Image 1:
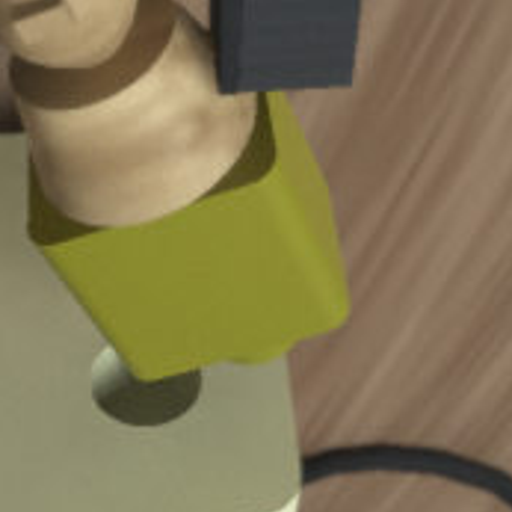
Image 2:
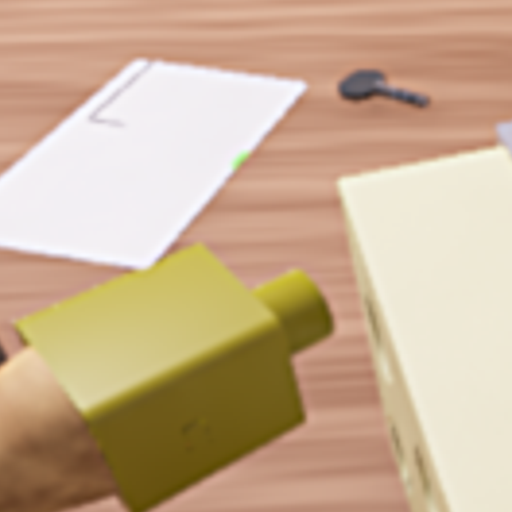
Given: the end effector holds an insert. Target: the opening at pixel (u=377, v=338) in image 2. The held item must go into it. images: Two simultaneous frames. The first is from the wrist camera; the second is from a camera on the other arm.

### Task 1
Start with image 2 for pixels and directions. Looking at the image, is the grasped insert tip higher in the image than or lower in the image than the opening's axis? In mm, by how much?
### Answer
Higher, 8 mm

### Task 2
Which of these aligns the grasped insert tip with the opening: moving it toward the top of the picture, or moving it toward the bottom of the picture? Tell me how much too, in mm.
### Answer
Down, 8 mm
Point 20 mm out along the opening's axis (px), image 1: (145, 276)
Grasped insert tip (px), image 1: (258, 324)

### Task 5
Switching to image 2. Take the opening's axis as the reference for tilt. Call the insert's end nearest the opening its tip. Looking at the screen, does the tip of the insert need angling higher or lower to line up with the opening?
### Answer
Lower

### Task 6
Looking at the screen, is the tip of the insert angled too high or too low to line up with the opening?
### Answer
Too high

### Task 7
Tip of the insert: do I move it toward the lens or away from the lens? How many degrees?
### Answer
Toward the lens, 16.7°

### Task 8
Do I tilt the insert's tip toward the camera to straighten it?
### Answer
Yes.
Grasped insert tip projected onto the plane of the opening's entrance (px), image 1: (255, 359)
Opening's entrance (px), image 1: (145, 379)
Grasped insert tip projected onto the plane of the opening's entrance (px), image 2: (361, 291)
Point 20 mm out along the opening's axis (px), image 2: (236, 374)
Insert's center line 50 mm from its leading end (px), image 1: (89, 39)
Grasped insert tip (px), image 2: (314, 302)

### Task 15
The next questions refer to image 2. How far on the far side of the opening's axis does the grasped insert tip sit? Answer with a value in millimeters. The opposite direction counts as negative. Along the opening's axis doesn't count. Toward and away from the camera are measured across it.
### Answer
11
